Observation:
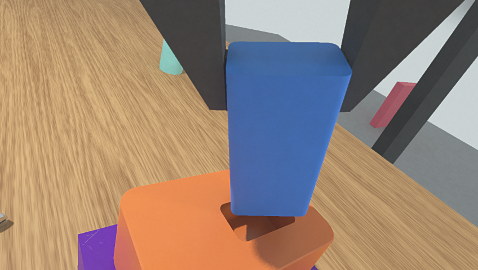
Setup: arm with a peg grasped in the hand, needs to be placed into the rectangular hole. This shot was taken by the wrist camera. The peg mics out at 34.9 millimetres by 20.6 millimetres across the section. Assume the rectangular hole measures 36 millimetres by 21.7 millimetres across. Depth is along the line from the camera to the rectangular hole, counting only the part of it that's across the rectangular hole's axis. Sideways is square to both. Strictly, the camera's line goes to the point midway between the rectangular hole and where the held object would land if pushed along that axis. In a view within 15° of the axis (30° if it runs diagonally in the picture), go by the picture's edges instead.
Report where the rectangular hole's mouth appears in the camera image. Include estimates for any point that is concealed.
[258, 213]
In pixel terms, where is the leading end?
[267, 196]
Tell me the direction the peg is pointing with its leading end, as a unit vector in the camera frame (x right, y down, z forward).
[0.00, 0.73, 0.69]
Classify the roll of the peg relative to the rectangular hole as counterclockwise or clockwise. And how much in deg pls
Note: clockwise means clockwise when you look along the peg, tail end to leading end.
33° clockwise
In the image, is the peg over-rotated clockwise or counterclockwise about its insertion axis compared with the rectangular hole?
clockwise
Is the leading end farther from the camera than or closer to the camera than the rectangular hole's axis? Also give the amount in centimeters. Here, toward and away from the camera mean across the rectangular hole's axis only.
0.33 cm farther
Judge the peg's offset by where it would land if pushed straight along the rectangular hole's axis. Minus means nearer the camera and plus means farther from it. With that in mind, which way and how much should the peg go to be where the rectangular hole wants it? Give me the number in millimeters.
-3.3 mm
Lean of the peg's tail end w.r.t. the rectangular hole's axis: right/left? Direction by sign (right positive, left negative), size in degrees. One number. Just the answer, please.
-11
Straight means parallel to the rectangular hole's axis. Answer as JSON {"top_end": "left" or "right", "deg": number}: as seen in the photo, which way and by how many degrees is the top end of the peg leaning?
{"top_end": "left", "deg": 11}
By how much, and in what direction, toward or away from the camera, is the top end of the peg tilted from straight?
18° toward the camera
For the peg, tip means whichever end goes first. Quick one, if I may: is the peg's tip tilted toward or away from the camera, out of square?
Away
